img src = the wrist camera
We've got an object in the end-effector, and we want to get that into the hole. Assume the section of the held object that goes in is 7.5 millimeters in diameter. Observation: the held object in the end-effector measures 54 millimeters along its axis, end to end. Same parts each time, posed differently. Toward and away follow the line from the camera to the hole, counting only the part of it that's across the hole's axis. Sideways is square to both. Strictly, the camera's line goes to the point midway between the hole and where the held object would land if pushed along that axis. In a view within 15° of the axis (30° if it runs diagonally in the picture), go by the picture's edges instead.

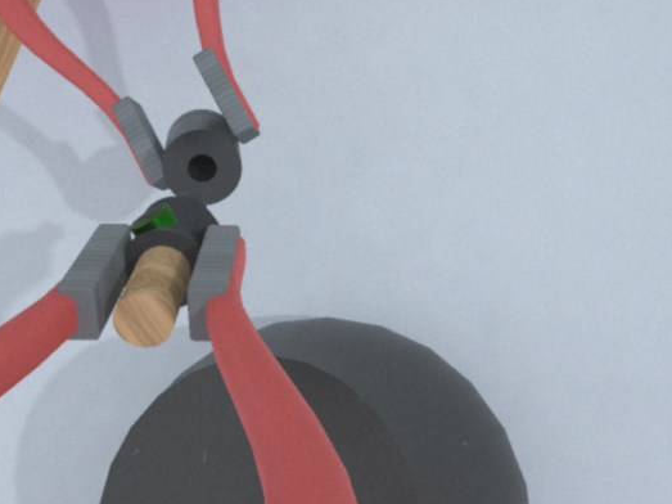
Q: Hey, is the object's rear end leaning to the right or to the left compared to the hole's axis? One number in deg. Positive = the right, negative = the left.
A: -7
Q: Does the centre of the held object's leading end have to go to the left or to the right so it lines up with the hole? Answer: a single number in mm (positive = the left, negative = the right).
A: -2.4
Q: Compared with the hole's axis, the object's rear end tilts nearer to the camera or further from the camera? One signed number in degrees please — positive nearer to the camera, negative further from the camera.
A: -1
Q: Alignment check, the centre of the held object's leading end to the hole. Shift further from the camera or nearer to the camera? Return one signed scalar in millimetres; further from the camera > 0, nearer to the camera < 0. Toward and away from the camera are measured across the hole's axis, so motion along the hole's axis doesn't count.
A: 0.5
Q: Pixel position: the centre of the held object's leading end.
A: [191, 205]

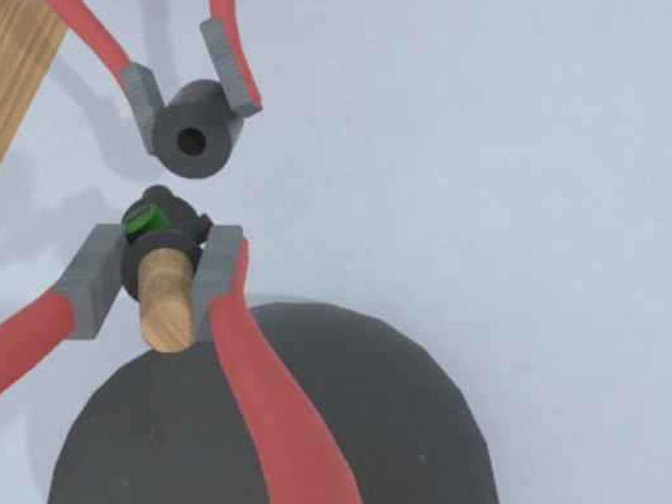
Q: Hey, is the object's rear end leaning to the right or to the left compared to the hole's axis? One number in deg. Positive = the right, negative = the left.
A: 14
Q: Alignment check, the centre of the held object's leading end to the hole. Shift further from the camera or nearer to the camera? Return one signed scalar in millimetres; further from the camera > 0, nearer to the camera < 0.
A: -4.0
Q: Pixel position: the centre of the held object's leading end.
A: [157, 198]

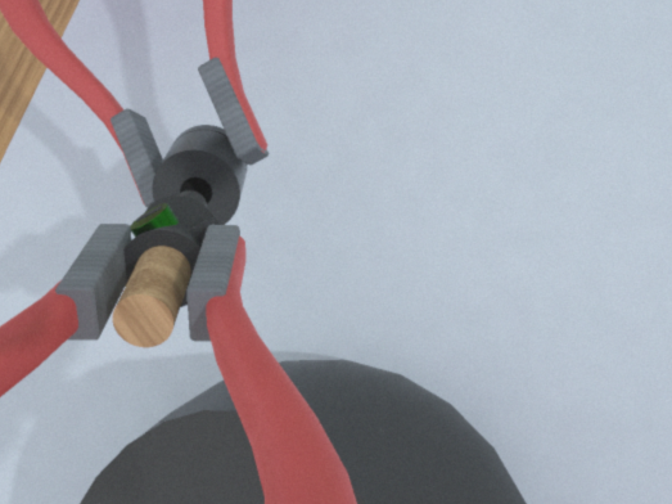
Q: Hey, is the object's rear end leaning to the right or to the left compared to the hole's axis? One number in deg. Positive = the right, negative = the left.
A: 0
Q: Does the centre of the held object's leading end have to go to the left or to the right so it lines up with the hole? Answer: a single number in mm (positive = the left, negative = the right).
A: 0.0
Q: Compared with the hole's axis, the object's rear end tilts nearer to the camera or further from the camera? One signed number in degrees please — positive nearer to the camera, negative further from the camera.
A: 0
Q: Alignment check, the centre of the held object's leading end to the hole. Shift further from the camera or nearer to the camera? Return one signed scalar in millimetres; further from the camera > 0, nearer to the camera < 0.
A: 0.0
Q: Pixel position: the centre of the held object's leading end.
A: [191, 205]

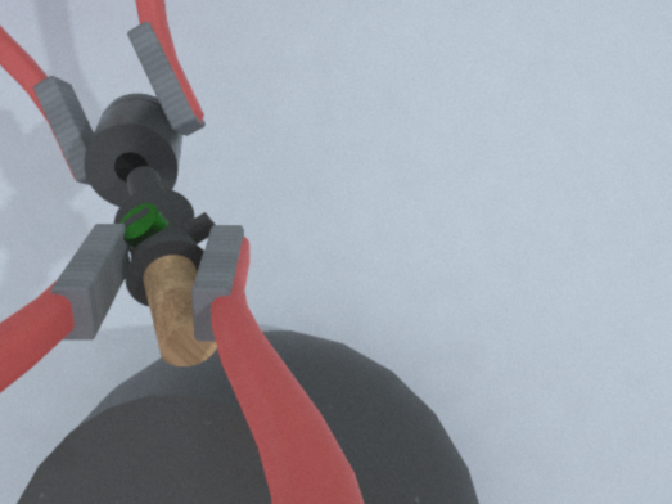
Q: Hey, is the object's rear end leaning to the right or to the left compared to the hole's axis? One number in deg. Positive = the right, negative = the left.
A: 15
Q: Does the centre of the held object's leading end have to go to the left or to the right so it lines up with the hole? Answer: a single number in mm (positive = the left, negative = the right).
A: 3.3
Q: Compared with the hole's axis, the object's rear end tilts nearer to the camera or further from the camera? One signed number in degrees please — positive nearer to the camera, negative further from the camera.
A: -5
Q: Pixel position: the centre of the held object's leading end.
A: [143, 179]

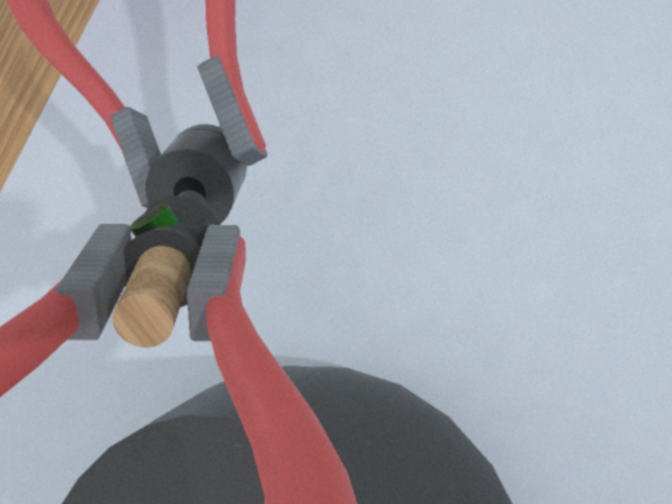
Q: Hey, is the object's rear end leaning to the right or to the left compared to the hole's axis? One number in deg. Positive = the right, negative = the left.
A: 3
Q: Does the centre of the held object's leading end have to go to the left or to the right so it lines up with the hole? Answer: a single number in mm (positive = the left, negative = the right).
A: 1.8
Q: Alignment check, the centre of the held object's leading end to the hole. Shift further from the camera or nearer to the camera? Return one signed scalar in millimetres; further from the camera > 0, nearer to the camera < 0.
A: -0.1
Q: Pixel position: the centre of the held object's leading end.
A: [191, 205]

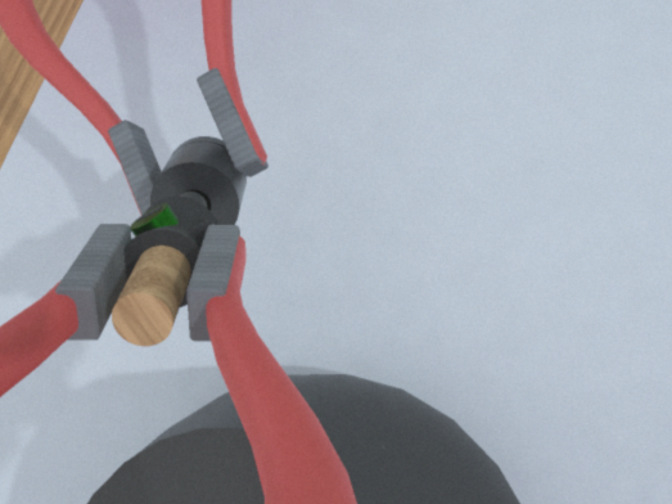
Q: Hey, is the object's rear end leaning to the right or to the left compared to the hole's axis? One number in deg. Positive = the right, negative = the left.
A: 0
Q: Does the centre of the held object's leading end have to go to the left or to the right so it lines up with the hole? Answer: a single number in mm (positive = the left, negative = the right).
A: -0.6
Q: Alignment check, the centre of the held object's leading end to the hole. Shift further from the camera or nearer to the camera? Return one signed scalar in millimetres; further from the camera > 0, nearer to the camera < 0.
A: 1.4
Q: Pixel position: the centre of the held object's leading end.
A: [191, 206]
